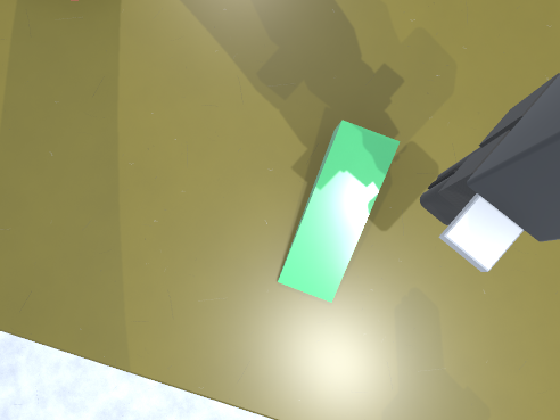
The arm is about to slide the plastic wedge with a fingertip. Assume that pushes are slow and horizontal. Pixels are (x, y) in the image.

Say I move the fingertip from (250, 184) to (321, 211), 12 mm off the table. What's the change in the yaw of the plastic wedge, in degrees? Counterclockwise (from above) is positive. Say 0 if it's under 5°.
22
